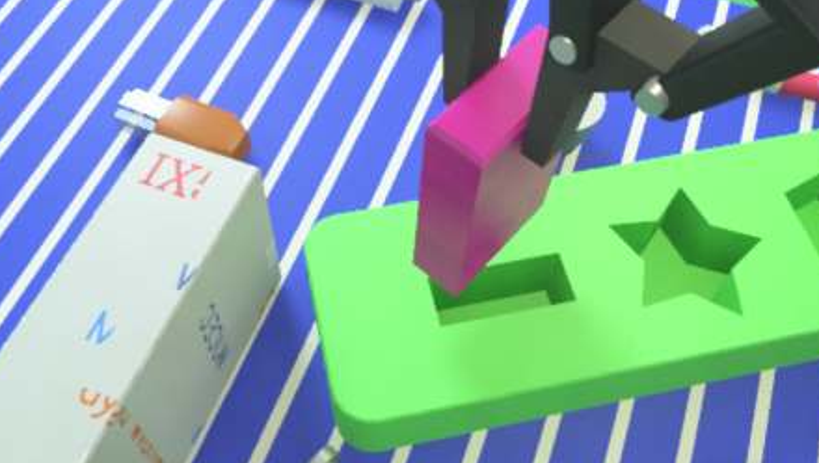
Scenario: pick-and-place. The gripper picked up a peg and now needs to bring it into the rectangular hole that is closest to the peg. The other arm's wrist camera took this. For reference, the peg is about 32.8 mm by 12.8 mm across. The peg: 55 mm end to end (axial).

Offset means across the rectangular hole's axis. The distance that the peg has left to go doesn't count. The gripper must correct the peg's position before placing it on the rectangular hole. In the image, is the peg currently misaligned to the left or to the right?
To the left

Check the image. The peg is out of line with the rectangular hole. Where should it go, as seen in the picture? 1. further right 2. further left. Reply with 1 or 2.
1

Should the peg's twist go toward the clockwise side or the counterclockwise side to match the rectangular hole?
clockwise

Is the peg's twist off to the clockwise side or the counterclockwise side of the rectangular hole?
counterclockwise

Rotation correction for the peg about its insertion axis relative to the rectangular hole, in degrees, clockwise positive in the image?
+36

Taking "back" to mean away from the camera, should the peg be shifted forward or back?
forward

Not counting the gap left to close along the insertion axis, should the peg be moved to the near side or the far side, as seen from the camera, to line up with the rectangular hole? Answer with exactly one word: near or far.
near

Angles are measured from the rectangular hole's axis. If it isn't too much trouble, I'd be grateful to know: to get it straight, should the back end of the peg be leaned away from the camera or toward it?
Away

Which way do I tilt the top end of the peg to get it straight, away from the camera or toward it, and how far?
Away from the camera, 3 degrees

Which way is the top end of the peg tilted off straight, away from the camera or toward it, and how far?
Toward the camera, 3 degrees
